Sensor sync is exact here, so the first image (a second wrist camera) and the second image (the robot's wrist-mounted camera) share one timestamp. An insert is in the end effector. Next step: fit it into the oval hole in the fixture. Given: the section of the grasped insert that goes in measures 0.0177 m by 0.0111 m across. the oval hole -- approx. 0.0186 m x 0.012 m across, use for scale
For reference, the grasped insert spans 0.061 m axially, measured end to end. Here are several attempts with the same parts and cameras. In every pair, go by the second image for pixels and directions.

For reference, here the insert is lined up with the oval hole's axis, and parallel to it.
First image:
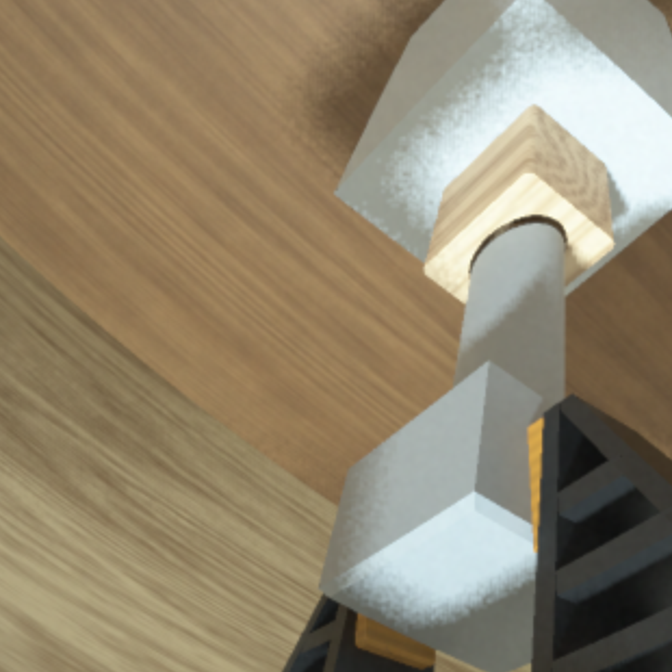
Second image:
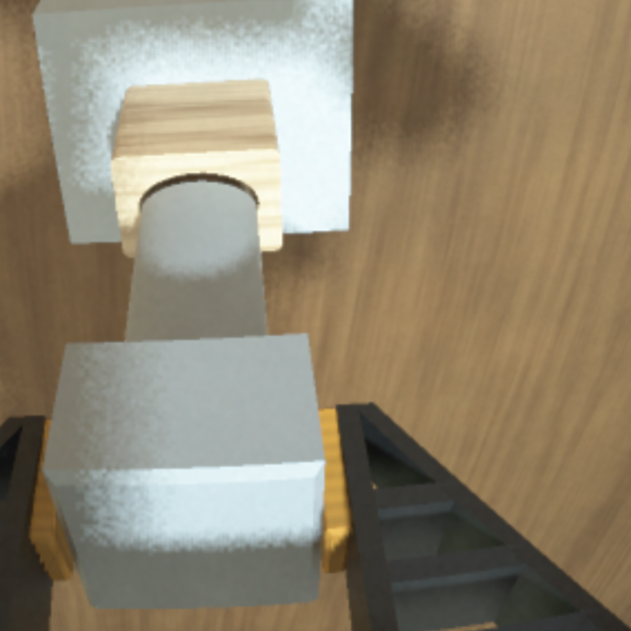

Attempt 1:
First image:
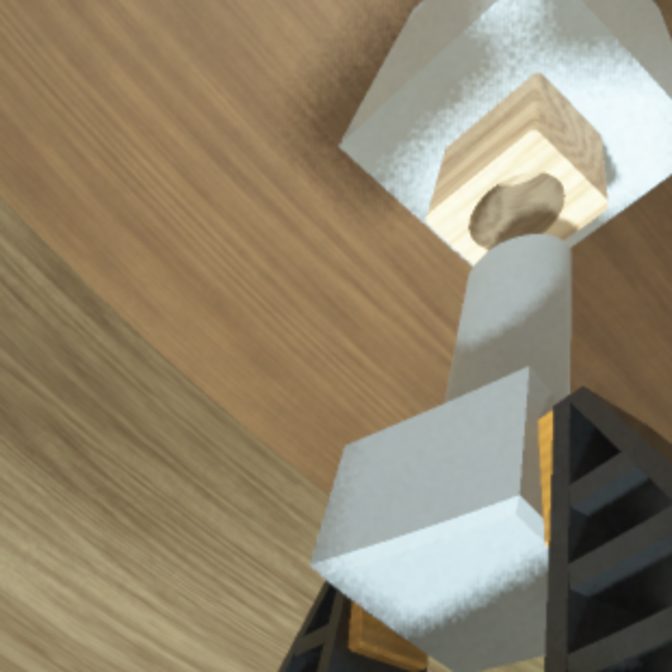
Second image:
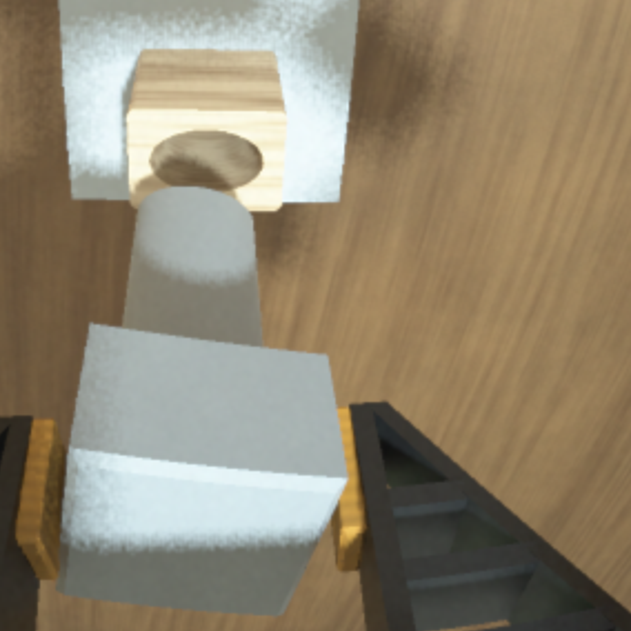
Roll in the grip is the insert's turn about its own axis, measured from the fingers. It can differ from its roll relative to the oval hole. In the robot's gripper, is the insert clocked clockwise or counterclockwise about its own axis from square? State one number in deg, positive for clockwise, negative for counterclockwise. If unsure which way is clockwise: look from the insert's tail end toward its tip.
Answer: 14
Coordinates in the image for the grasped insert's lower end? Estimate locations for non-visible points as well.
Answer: (195, 215)
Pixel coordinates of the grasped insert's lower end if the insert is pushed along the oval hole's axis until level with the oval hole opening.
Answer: (196, 178)
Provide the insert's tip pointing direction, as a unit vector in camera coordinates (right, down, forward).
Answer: [-0.02, -0.44, 0.90]

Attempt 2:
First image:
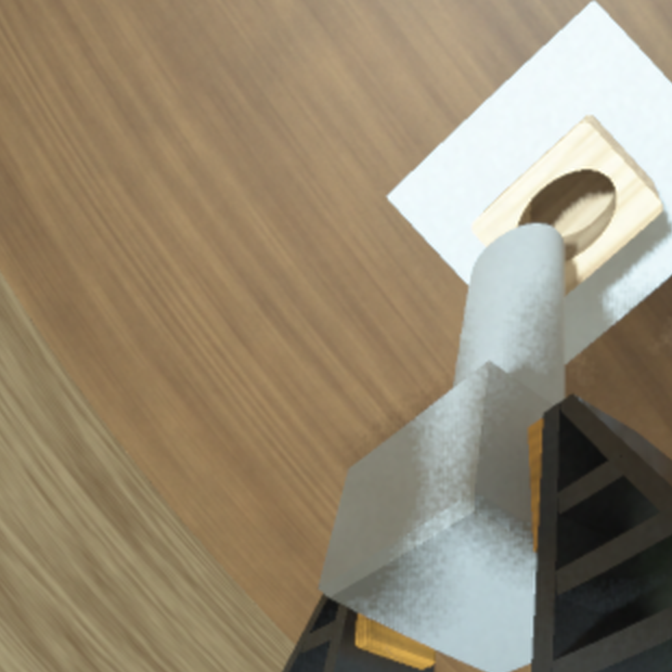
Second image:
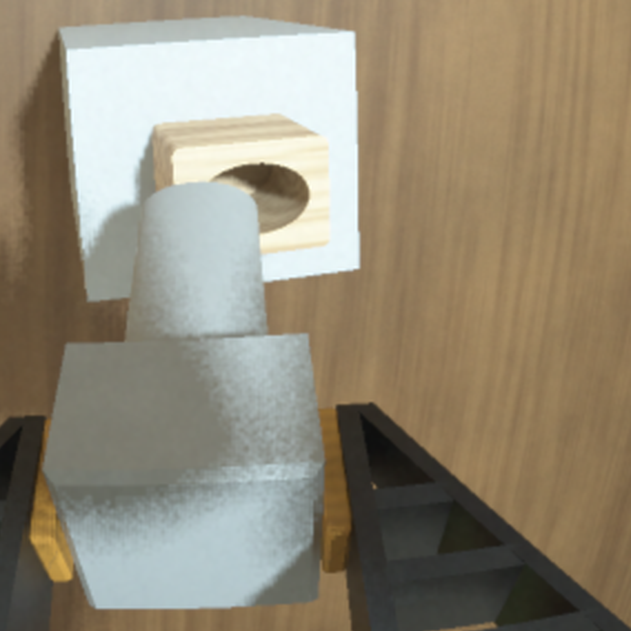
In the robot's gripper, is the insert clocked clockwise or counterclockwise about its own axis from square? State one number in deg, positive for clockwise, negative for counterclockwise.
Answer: 0
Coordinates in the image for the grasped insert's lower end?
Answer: (198, 209)
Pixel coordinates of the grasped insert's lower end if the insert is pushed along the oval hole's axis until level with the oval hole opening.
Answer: (194, 203)
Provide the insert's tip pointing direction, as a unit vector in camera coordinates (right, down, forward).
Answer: [-0.02, -0.46, 0.89]

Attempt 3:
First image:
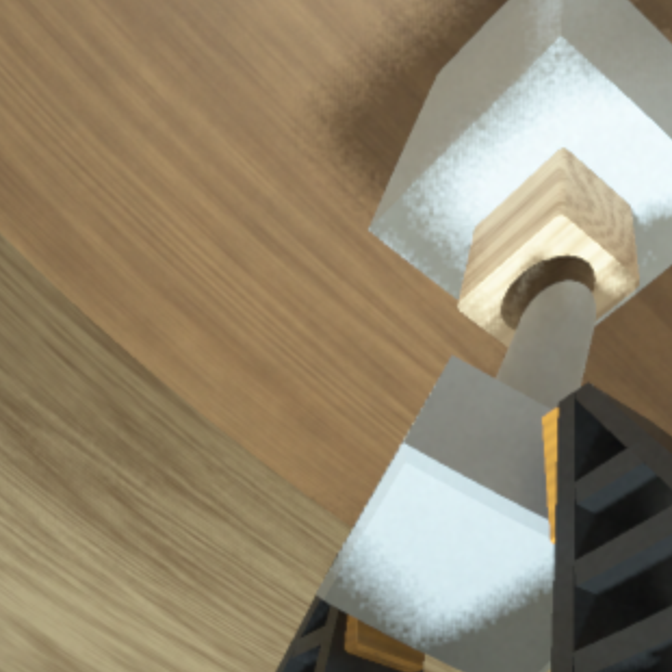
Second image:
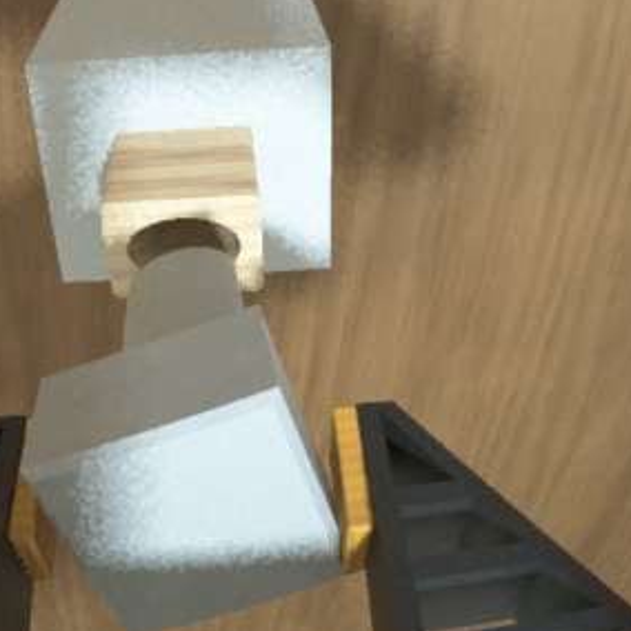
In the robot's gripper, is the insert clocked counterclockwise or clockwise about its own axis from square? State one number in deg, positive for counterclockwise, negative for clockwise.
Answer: 17
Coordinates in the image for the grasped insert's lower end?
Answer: (181, 281)
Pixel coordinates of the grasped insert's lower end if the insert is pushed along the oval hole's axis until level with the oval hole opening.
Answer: (182, 262)
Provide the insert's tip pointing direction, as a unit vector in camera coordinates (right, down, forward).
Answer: [-0.08, -0.22, 0.97]
